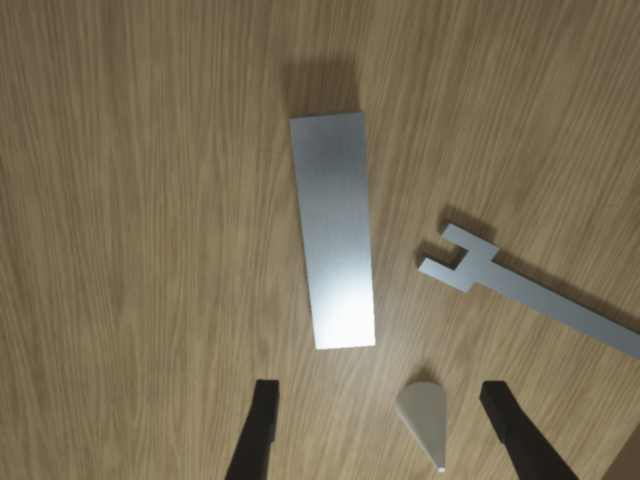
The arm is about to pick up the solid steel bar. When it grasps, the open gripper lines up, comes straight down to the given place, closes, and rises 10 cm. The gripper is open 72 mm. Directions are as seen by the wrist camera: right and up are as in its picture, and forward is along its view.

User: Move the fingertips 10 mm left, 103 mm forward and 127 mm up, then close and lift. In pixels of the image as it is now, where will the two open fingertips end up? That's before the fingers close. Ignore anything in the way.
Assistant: (280, 120) and (396, 121)

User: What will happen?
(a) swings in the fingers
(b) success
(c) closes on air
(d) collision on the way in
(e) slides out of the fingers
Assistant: a

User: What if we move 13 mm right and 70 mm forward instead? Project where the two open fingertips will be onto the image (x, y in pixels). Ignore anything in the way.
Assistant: (317, 339) and (451, 340)

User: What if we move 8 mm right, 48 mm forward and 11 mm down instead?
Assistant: (306, 374) and (456, 375)
